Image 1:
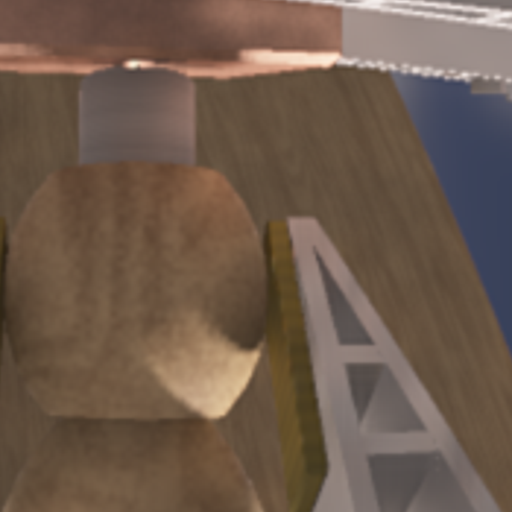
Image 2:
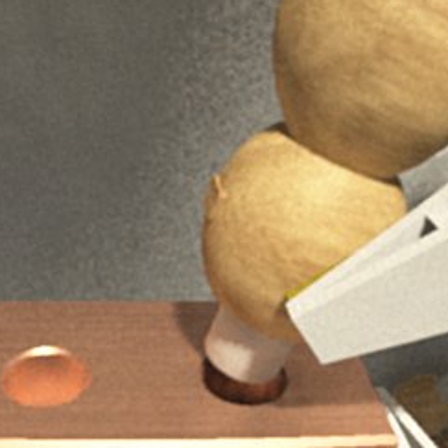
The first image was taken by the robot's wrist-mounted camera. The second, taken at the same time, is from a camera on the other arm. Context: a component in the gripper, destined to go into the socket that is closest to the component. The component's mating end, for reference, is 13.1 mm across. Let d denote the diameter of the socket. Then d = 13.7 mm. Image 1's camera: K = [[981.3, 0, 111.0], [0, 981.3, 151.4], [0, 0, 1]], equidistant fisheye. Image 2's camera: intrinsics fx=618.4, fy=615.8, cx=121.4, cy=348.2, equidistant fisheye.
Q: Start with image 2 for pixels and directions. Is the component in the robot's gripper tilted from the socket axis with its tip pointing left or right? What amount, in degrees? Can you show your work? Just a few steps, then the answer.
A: Tip at (241, 357)
50 mm back along its center line: (375, 70)
If it were straight, that would be at (276, 45)
The difference has a component of 102.6 px right
At about 7.68 px/mm, that's 102.6 / 7.68 = 13.4 mm
Its rear end leans asin(13.4 / 50) = 16° that way, so its tip points left
Answer: left, 16°
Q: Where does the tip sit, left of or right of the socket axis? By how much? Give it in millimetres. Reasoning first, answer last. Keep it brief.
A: Tip at (241, 357), socket at (243, 375)
Gap along the axis ≈ 1.8 mm
Pushed straight in, it lands at (239, 366)
Its miss has a component of 5.0 px left
Scale that way ≈ 6.05 px/mm
Offset = 5.0 / 6.05 = 0.8 mm
Answer: left, 0.8 mm
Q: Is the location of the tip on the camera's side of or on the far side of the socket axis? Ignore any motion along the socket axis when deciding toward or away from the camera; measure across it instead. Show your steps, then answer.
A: Image 2: tip at (241, 357), socket at (243, 375)
Image 1: tip at (137, 81), socket at (158, 65)
Let g be the gap along the axis, d the offset away from image 2's camera, and s the offset to the right in image 2
s ≈ -0.8 mm
In image 2 it looks 2.8 mm out along the axis: 0.78 g + 0.63 d = 2.8
In image 1 it looks -2.3 mm across the axis (right is positive): -0.95 d + 0.3 s = -2.3
Solving: g = 1.8 mm, d = 2.2 mm
Answer: far side
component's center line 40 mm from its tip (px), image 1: (134, 437)
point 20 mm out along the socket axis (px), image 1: (152, 239)
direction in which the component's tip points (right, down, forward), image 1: [0.01, -0.98, 0.21]
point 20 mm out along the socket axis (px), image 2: (259, 268)
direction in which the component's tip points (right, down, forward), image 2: [-0.27, 0.76, 0.59]
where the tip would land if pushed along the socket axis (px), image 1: (137, 65)
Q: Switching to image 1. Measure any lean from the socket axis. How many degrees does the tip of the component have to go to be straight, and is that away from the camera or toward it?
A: 16°, toward the camera
